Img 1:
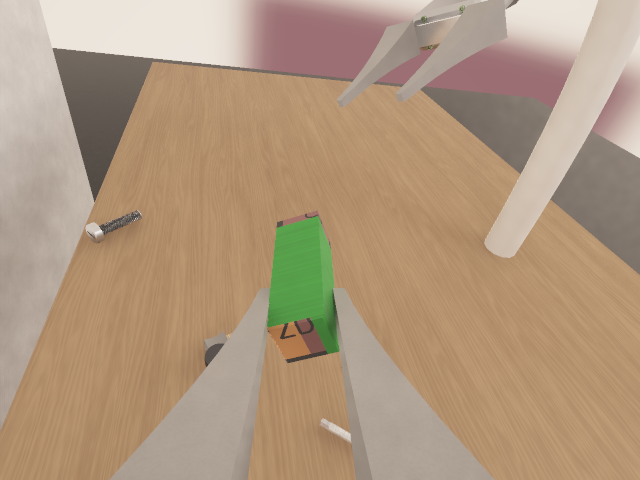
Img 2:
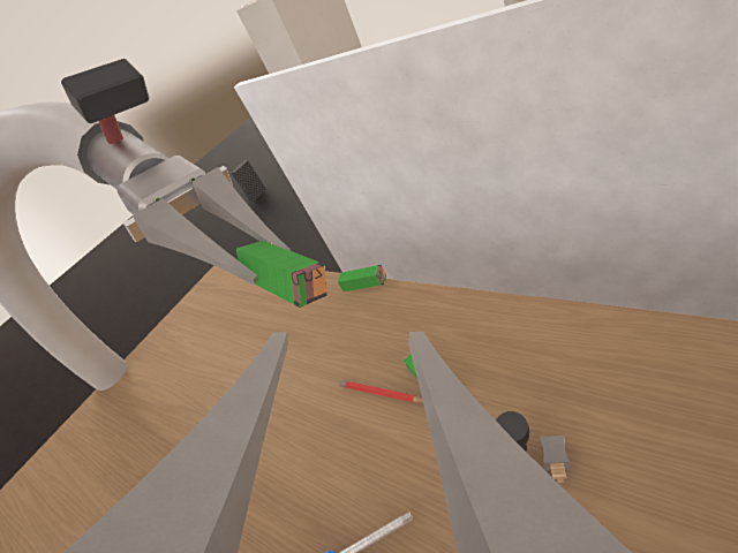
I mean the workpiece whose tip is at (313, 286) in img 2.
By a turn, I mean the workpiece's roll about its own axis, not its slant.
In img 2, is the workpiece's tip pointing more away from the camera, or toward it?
toward
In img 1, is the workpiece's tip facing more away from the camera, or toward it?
away
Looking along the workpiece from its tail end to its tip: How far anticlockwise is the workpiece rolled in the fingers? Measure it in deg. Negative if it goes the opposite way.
19.2
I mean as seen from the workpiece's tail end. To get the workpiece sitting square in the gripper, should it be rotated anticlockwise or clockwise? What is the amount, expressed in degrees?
clockwise, 19.2°
